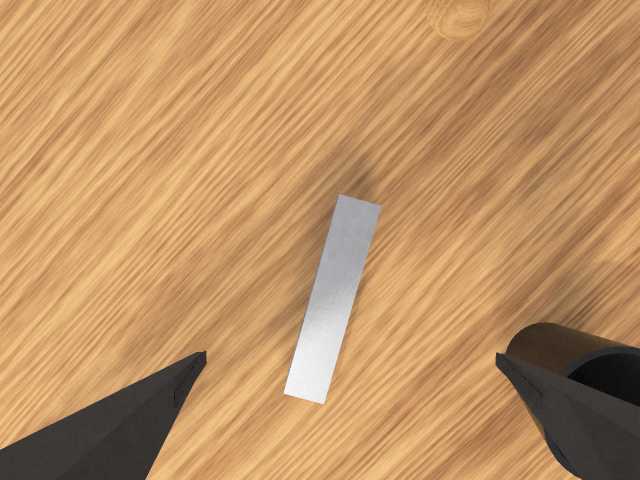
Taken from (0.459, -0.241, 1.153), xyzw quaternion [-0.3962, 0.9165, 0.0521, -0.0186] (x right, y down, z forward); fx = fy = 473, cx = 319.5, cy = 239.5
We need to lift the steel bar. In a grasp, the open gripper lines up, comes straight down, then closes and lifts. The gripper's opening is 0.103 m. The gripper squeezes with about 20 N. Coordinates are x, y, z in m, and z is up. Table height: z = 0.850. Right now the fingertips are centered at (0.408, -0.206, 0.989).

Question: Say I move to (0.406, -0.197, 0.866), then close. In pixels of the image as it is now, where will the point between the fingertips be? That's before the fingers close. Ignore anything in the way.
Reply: (331, 298)

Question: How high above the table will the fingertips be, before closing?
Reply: 0.016 m

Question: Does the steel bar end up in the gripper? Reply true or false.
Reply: true

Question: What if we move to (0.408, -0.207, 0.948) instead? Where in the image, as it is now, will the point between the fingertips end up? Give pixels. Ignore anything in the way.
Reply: (346, 324)

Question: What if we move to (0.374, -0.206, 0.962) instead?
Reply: (402, 392)

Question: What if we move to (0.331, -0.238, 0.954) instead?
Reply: (518, 404)

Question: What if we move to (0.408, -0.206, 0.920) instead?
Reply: (342, 308)
